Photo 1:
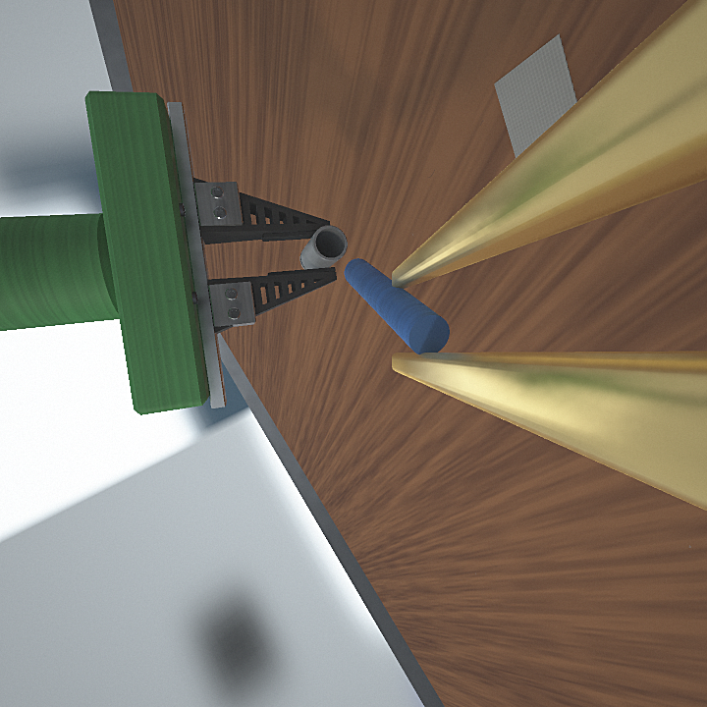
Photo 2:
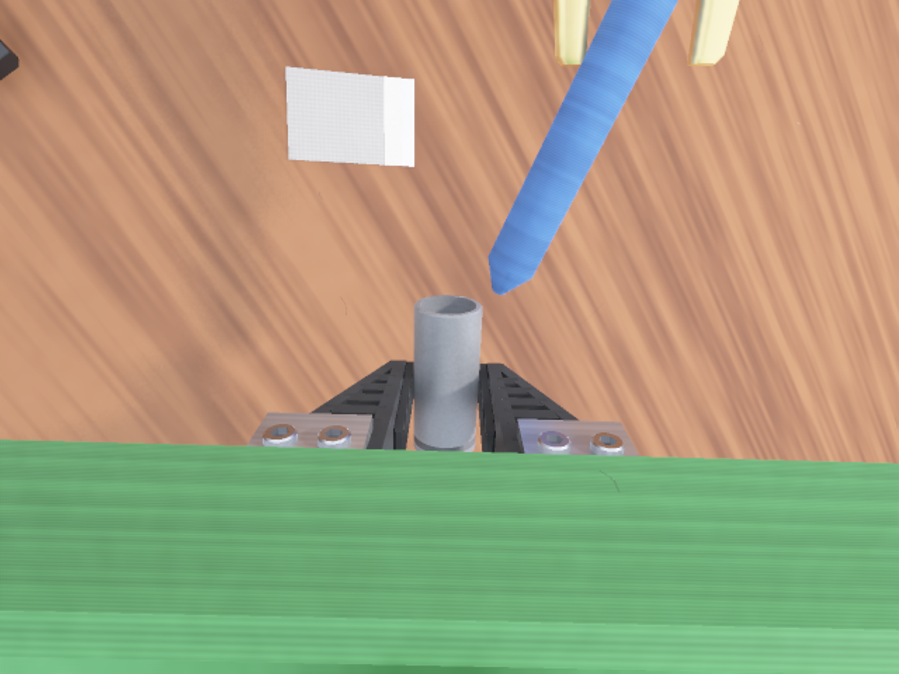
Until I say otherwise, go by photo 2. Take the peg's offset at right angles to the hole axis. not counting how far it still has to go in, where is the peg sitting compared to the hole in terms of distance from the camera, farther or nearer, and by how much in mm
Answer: farther, 9 mm
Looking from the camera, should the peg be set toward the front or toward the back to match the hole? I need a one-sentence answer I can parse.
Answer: It should be set toward the front.
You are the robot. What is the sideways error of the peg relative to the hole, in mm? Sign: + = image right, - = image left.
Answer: +11 mm
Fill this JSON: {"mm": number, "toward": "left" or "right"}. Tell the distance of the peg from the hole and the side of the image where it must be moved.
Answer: {"mm": 11, "toward": "left"}
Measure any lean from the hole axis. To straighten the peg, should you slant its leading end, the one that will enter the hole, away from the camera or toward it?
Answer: toward
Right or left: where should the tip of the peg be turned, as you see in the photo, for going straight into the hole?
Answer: right
